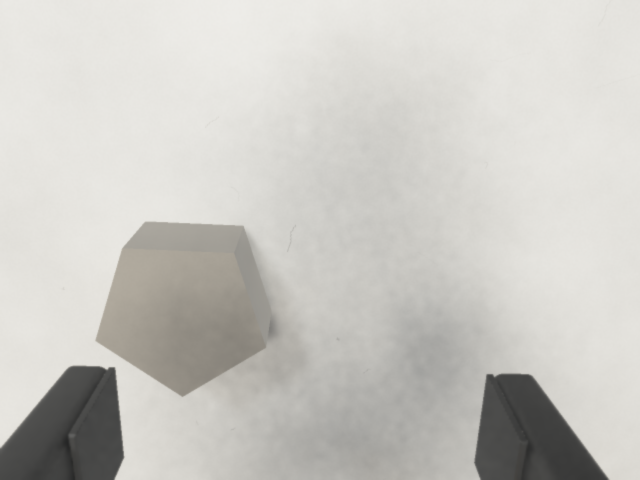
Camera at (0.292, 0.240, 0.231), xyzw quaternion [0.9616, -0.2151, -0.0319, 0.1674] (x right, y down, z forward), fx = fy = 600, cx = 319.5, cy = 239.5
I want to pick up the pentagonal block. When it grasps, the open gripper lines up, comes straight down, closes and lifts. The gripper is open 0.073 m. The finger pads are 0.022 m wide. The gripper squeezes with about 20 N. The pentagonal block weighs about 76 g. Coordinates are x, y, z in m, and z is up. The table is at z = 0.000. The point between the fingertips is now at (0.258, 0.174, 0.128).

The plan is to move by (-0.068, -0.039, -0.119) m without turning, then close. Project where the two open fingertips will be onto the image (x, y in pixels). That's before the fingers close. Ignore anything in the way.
(114, 372) and (287, 375)

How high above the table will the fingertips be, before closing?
0.010 m

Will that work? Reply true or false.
false

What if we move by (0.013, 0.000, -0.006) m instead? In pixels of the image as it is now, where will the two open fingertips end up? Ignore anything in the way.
(181, 373) and (528, 379)

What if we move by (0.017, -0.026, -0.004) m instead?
(256, 462) and (587, 467)

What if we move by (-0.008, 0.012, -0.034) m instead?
(108, 307) and (398, 313)

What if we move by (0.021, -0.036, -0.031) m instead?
(295, 418) and (569, 423)
